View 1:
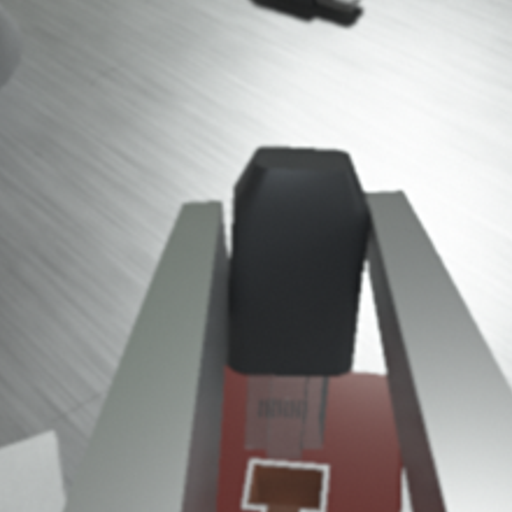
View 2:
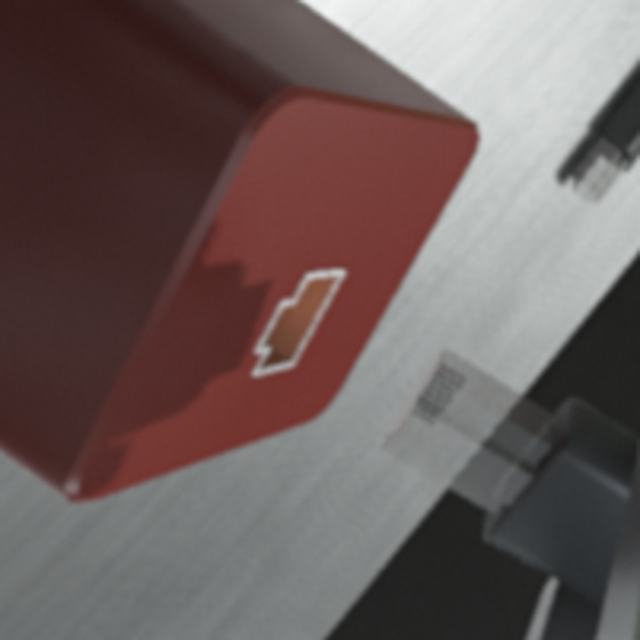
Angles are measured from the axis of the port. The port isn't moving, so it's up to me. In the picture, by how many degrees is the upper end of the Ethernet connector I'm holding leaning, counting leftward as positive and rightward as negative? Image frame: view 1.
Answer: -8°
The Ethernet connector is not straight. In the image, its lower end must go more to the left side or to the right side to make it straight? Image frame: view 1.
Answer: right
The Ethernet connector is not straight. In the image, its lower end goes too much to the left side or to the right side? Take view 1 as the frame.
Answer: left
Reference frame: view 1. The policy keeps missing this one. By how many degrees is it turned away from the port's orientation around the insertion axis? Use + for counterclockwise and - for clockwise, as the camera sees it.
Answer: 9°
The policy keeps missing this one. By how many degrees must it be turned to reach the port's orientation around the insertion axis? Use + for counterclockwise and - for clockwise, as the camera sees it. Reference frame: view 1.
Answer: -9°
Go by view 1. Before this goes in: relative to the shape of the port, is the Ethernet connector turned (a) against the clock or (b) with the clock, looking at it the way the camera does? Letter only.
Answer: a
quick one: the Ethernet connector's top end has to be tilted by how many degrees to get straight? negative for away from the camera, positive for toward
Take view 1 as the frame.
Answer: +20°
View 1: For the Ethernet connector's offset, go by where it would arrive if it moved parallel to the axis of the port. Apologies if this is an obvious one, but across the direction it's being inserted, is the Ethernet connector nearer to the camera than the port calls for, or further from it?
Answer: further
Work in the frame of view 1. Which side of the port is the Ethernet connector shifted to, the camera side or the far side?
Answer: The far side, 1 mm.
